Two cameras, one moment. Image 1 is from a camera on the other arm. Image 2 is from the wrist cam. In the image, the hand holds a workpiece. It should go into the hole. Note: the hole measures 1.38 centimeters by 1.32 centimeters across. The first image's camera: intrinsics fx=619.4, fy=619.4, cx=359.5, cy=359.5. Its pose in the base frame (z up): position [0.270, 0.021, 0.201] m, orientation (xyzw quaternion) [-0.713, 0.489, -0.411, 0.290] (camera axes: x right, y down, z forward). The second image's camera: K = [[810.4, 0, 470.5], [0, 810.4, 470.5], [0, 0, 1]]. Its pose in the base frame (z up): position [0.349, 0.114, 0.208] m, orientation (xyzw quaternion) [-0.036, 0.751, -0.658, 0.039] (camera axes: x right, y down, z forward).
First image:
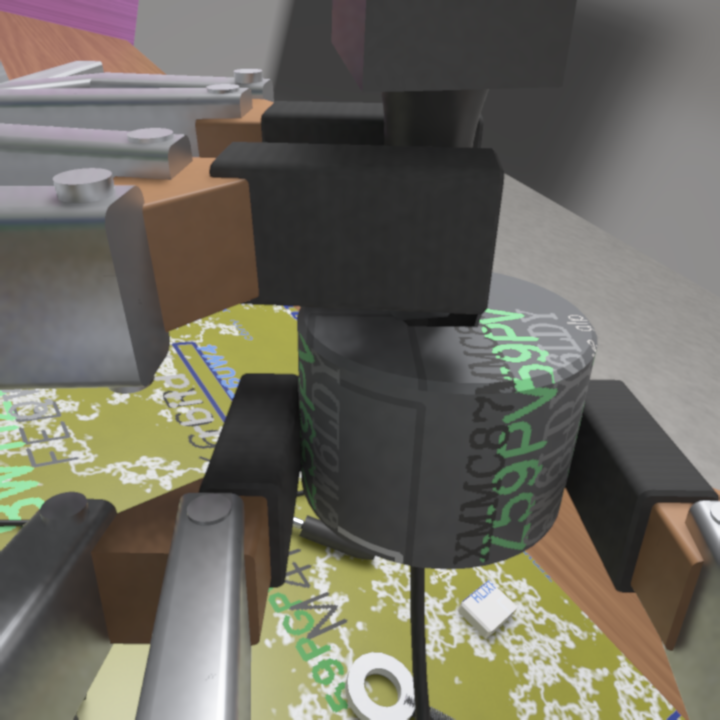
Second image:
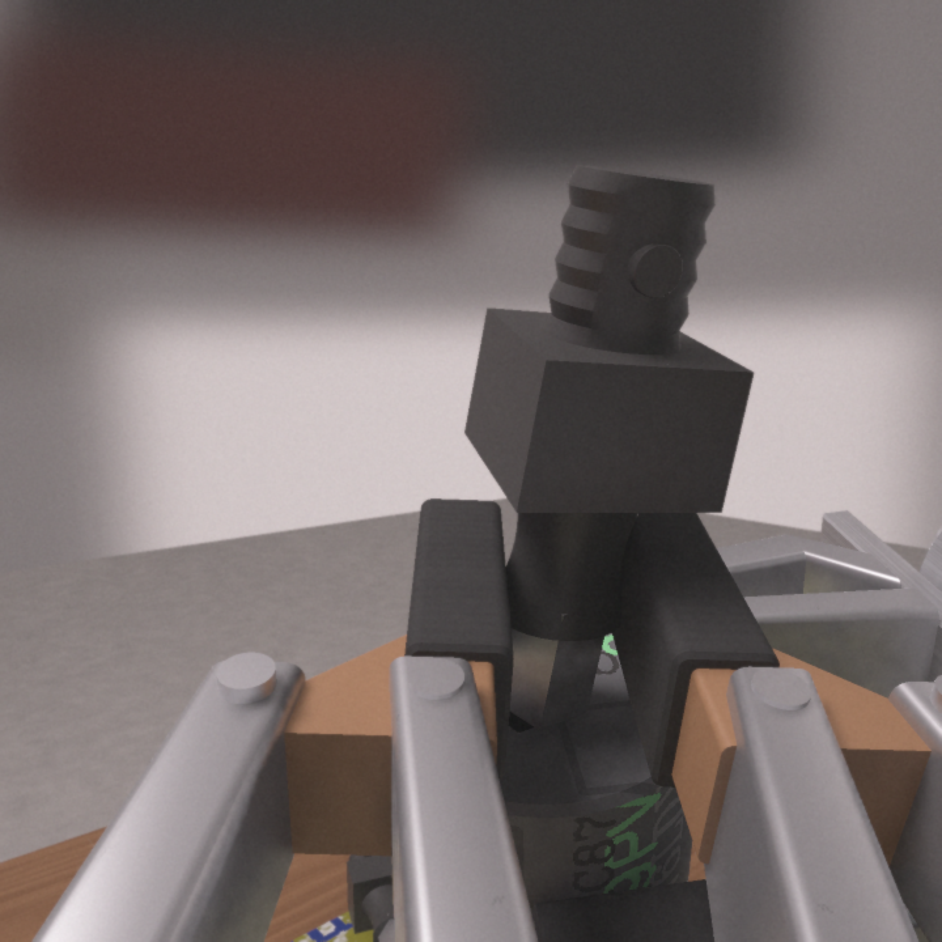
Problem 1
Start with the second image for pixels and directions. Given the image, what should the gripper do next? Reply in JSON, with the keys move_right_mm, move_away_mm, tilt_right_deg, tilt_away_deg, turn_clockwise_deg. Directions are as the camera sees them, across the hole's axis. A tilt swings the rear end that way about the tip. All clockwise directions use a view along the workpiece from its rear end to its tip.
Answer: {"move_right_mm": -1.3, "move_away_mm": 3.3, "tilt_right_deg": -10, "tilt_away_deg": -1, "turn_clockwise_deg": 8}
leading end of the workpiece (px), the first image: (414,299)
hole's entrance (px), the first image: (436,307)
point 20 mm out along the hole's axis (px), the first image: (449,164)
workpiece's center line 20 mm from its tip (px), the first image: (426,160)
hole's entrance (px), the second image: (527,690)
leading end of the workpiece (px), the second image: (538,697)
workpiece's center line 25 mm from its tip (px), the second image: (574,519)
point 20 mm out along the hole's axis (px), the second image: (525,554)
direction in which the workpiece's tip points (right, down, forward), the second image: [-0.13, 0.91, 0.39]
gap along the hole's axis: 1.5 mm
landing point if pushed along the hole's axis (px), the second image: (538,707)
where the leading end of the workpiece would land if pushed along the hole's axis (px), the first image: (413,309)

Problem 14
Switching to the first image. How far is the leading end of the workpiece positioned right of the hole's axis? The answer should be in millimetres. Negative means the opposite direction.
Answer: -3.3

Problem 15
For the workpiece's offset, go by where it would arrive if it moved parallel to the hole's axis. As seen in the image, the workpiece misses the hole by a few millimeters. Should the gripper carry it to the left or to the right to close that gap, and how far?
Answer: To the right, 3.3 mm
